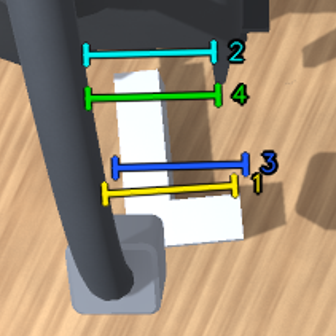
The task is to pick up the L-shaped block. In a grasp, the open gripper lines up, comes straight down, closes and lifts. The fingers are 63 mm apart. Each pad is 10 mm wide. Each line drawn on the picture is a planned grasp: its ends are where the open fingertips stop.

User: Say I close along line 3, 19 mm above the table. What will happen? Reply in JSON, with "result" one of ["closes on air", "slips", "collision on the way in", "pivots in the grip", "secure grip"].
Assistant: {"result": "secure grip"}
